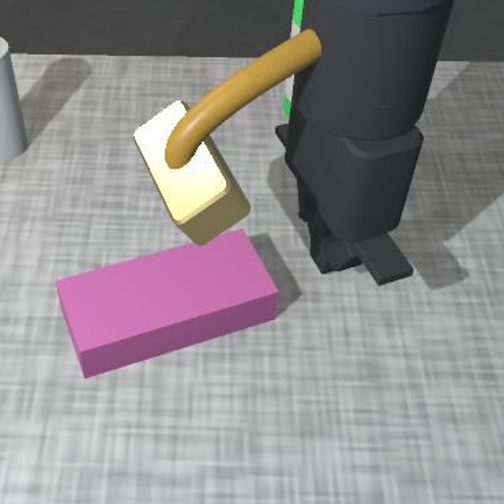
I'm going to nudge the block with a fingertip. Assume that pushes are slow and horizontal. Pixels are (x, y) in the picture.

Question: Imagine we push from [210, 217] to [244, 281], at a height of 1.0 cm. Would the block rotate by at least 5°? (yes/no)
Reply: yes
